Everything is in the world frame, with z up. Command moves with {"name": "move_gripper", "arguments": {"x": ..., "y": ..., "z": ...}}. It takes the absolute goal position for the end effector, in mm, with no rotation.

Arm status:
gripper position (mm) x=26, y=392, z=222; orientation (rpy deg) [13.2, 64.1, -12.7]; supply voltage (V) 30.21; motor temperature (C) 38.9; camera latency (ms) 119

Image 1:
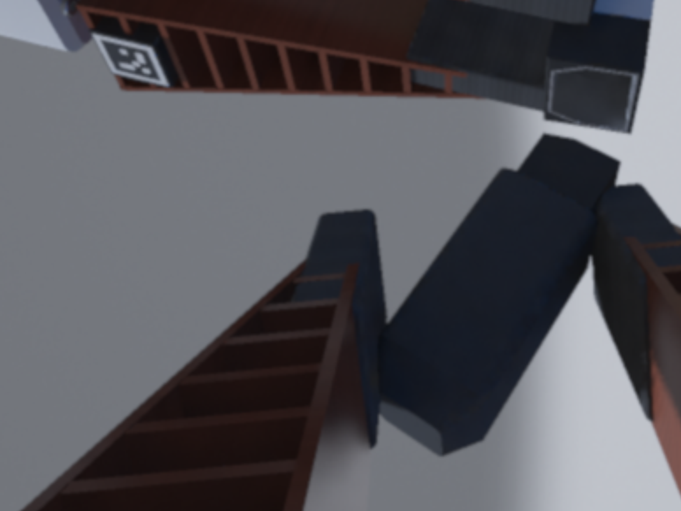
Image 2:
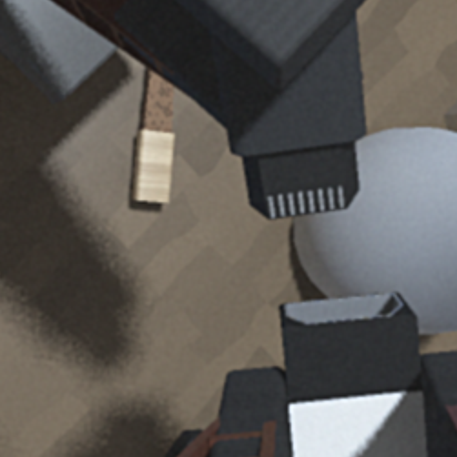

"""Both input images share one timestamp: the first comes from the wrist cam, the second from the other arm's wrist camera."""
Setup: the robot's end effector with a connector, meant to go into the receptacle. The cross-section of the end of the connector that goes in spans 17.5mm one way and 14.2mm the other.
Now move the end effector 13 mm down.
{"name": "move_gripper", "arguments": {"x": 26, "y": 392, "z": 209}}
